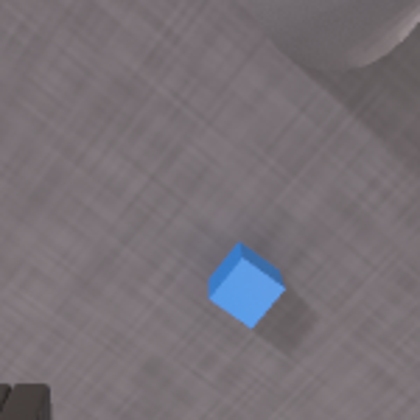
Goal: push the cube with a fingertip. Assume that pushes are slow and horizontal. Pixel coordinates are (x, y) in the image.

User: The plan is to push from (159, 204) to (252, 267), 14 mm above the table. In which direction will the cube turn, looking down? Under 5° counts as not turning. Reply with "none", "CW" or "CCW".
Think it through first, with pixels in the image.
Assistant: In the image, it goes mostly right.
The center of mass is at (245, 284).
The push's line passes above the center of mass.
Pushing right, above the center of mass, turns it clockwise.
Answer: CW
